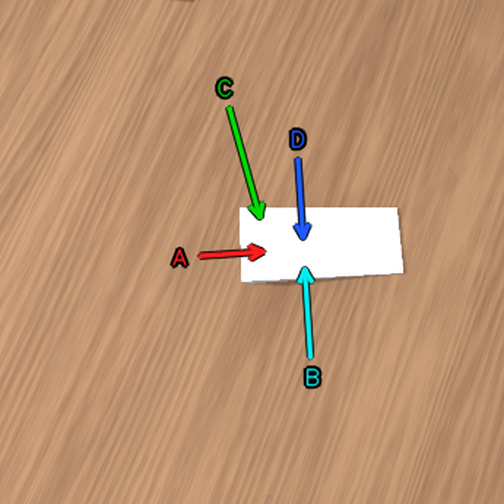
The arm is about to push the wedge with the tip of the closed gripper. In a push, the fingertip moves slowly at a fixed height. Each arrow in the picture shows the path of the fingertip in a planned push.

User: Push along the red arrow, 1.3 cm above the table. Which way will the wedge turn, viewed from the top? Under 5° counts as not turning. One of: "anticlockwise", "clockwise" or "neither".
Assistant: neither
